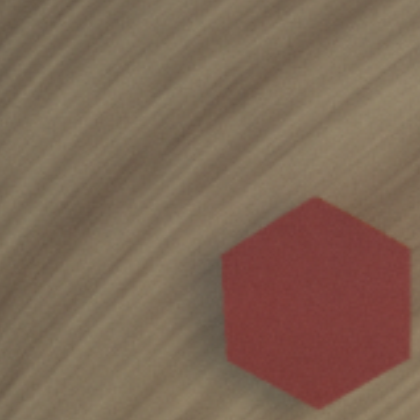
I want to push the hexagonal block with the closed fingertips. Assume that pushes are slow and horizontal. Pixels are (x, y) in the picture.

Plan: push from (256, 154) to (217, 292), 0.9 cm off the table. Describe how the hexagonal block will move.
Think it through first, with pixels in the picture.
In the picture, it goes mostly down.
The center of mass is at (317, 303).
The push's line passes left of the center of mass.
Pushing down, left of the center of mass, turns it counterclockwise.
Answer: It slides, and turns counterclockwise by about 25° (seen from above).
